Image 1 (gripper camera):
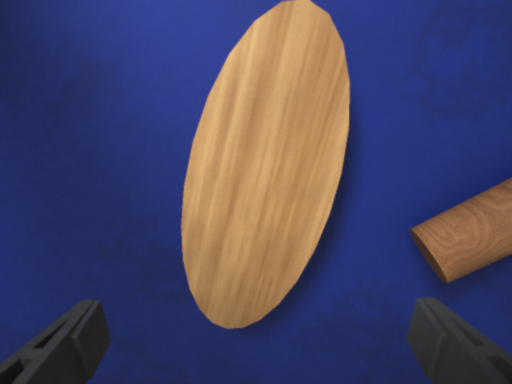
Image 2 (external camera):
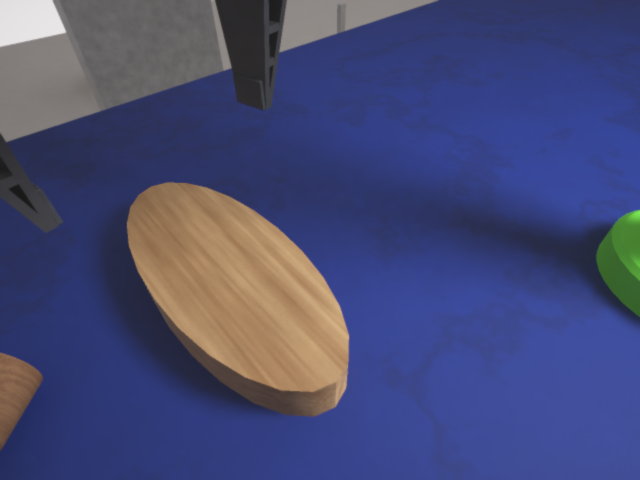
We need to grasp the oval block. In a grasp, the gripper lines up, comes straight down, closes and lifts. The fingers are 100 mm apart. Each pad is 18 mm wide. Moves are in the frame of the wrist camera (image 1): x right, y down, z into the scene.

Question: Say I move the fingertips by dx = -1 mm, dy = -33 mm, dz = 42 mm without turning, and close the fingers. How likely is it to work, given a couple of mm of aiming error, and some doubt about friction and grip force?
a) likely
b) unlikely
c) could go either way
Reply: b

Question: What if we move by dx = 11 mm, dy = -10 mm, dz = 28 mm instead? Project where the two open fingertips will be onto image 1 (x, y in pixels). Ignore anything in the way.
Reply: (166, 268) and (403, 266)

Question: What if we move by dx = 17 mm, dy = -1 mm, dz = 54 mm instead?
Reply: (192, 272) and (388, 271)

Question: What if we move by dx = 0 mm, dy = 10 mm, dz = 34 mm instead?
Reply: (144, 310) and (370, 309)

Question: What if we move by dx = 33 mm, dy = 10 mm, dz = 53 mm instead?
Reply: (224, 295) and (422, 294)

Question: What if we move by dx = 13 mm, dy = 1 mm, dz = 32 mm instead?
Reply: (172, 290) and (401, 289)

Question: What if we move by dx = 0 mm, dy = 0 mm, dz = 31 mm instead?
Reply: (142, 290) and (373, 288)

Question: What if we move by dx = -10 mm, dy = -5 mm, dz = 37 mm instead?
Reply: (126, 273) and (346, 272)
